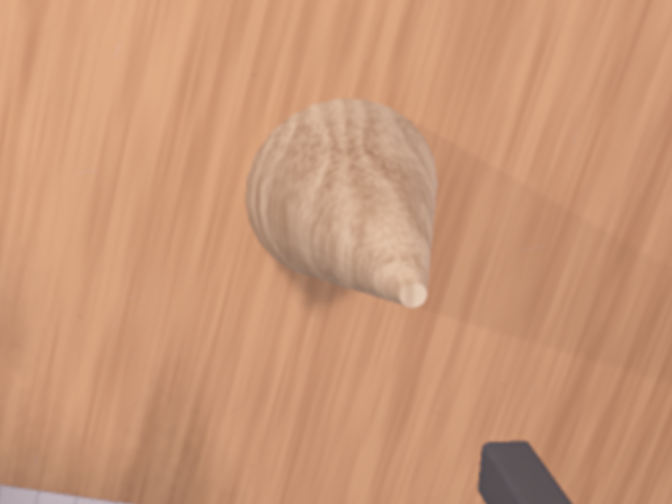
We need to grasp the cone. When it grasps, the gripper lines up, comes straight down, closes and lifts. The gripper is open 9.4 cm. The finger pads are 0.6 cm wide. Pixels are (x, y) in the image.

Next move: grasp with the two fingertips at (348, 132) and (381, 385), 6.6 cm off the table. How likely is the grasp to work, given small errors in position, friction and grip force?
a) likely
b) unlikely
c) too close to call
c
